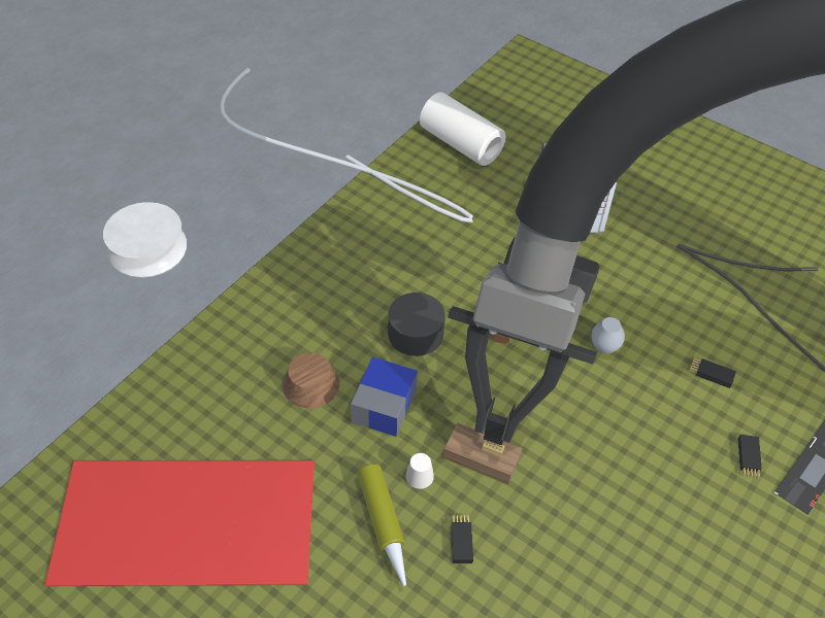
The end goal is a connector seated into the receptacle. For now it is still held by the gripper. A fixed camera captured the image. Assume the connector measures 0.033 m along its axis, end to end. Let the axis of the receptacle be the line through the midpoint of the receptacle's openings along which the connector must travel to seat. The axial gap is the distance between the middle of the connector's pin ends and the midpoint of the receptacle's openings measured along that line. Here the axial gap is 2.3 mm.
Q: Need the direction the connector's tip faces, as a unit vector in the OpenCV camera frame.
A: [-0.02, 0.62, 0.78]
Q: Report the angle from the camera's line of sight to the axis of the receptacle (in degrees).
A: 31
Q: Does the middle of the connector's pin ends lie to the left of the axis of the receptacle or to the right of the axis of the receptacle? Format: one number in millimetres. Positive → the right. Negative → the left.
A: -0.8
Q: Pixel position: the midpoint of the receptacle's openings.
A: [493, 445]
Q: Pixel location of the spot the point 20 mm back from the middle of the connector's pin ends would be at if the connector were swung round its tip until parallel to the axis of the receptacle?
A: [495, 428]
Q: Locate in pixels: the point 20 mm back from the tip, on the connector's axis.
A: [495, 428]
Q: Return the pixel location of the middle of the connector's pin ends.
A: [493, 443]
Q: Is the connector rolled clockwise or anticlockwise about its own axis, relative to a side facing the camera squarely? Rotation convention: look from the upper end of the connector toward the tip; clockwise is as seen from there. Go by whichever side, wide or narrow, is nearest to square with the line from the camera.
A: Clockwise
